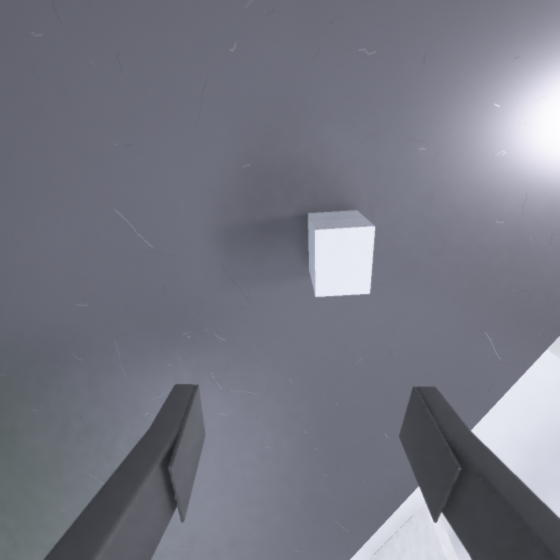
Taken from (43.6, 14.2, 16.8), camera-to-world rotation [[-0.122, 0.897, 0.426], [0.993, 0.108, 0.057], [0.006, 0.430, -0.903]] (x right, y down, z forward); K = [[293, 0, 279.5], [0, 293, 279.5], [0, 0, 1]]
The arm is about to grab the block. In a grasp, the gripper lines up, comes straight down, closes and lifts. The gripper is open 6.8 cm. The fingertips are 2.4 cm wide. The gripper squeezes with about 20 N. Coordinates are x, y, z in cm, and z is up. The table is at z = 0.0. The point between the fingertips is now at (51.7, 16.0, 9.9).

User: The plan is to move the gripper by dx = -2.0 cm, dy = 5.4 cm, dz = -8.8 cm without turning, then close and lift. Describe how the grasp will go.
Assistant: A finger hits the block on the way in.

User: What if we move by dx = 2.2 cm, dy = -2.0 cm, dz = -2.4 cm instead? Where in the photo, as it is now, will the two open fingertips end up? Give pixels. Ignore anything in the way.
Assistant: (167, 398) and (323, 399)

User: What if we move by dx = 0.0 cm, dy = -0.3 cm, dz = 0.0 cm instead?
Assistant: (192, 409) and (396, 411)
